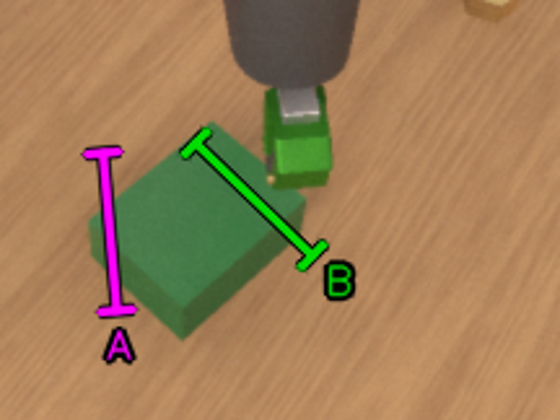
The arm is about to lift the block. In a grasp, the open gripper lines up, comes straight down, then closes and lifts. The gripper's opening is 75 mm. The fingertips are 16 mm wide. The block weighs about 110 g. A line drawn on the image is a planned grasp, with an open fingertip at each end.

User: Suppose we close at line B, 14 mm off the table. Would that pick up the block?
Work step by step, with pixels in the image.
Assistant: Open fingertips: [195, 143] and [312, 255]
Way in: clear.
The fingers overlap it by 17 mm from their tips.
Width at the pads: 55 mm
Once gripped, the pads press on it head-on.
Weight: about 110 g
Center of mass: [197, 228], 31 mm horizontally from the middle of where it's gripped
The pads can hold that.
Answer: Yes
